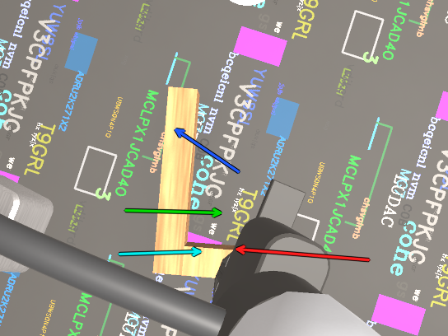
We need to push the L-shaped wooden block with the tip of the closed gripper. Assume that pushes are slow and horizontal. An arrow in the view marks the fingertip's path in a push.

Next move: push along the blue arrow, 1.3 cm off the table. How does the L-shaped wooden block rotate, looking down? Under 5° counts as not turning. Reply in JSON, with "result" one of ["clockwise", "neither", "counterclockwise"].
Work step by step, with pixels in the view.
The push goes from (238, 171) to (176, 129).
In the view, it goes mostly left.
The center of mass is at (206, 214).
The push's line passes above the center of mass.
Pushing left, above the center of mass, turns it counterclockwise.
Answer: {"result": "counterclockwise"}
